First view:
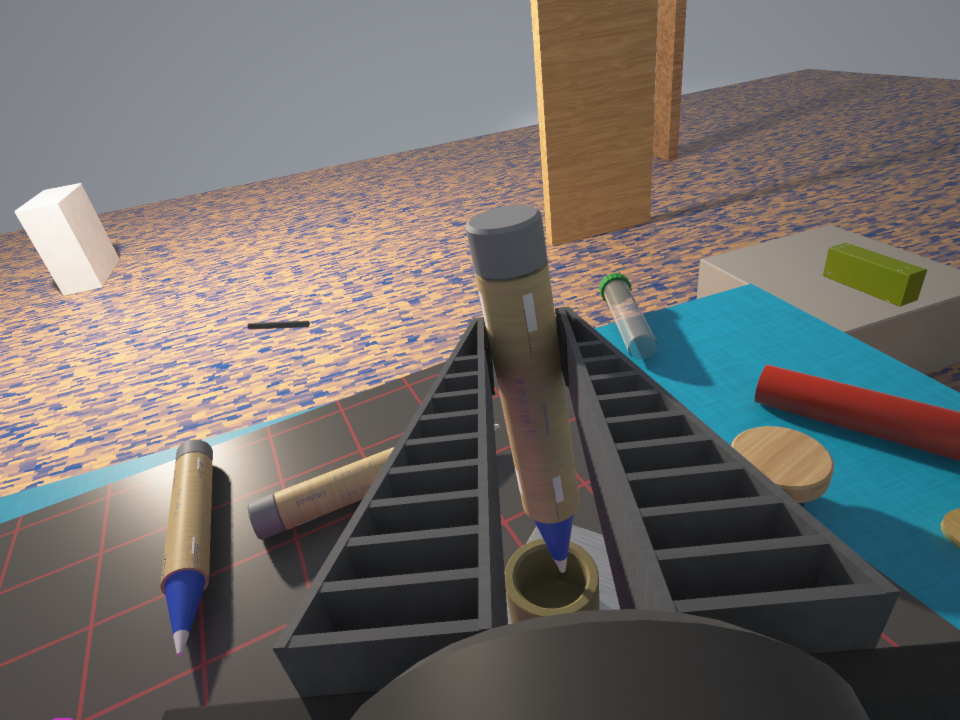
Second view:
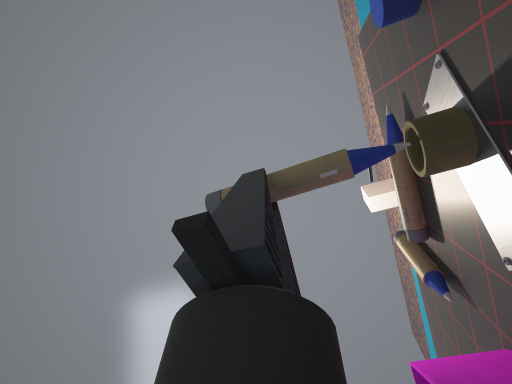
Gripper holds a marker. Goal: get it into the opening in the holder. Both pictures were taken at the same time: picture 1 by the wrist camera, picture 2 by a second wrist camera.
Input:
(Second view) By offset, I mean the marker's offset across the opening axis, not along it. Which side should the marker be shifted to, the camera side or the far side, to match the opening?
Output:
The far side, 2 mm.

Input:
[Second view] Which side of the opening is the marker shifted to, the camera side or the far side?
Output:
The camera side, 2 mm.

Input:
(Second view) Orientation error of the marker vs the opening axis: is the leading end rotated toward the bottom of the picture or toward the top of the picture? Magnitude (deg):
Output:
2° up

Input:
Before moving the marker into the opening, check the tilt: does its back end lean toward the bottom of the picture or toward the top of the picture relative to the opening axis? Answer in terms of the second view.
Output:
down

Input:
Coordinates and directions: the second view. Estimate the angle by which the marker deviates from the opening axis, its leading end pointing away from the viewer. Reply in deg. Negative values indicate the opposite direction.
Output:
-3

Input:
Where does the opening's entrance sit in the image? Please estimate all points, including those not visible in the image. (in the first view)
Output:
x=550, y=574

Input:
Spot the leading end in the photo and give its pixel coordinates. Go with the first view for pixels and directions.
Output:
x=562, y=570

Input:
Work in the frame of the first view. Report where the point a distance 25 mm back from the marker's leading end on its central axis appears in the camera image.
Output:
x=554, y=522

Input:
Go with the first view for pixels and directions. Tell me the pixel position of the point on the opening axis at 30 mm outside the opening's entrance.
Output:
x=545, y=518

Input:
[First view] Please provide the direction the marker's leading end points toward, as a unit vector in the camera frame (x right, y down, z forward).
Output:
[0.19, 0.84, 0.51]

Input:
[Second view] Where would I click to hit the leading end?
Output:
x=410, y=143

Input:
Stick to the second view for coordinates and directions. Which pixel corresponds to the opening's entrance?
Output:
x=413, y=149

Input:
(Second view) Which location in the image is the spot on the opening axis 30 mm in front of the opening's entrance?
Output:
x=362, y=163

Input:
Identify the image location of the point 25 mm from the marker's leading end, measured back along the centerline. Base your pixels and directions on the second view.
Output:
x=366, y=157

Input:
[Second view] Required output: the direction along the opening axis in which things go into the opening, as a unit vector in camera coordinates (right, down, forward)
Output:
[0.94, -0.26, -0.22]

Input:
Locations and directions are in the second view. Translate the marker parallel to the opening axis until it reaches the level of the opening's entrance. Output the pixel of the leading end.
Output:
x=413, y=142

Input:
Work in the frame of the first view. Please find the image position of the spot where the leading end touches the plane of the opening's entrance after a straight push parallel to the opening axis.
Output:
x=562, y=573

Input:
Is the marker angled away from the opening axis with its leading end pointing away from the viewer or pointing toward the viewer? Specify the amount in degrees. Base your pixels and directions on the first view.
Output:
1° toward

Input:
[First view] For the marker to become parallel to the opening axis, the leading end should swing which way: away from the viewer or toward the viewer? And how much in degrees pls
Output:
1° away

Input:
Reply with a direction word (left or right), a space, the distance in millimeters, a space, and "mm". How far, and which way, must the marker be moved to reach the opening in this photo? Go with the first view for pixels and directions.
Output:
left 4 mm

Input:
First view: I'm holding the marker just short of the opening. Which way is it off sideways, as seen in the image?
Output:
Right.
